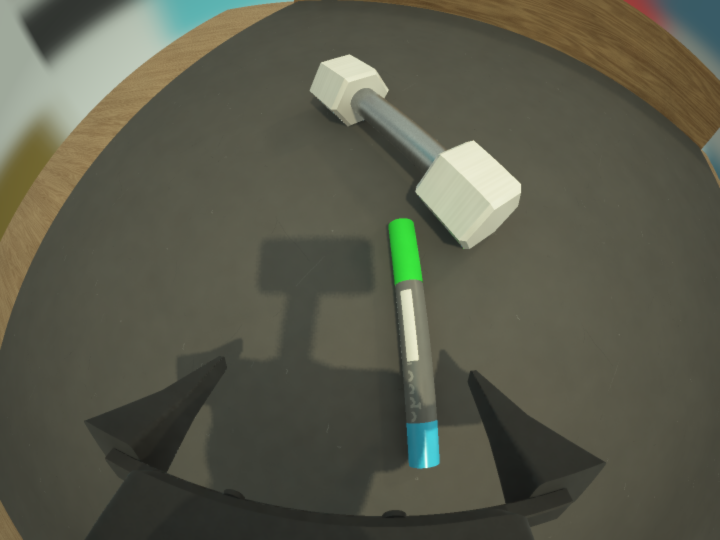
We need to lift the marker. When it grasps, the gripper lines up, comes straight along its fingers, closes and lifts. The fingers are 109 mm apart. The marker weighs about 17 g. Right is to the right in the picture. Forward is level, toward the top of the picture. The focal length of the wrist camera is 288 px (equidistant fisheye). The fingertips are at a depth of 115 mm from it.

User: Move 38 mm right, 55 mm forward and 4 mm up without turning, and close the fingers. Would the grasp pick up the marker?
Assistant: No.

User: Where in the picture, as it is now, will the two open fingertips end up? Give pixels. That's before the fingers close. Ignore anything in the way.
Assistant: [309, 249] and [525, 258]

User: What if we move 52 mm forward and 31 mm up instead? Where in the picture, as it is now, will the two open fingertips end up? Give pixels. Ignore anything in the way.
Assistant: [213, 227] and [478, 234]

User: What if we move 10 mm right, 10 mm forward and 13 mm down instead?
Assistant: [257, 347] and [477, 356]

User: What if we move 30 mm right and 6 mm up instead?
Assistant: [284, 366] and [533, 367]

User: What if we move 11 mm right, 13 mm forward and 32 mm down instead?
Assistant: [270, 346] and [465, 354]

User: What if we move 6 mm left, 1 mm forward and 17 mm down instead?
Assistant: [229, 362] and [445, 376]

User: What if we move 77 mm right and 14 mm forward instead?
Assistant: [395, 337] and [591, 331]

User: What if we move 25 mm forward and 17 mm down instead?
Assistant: [244, 319] and [452, 329]
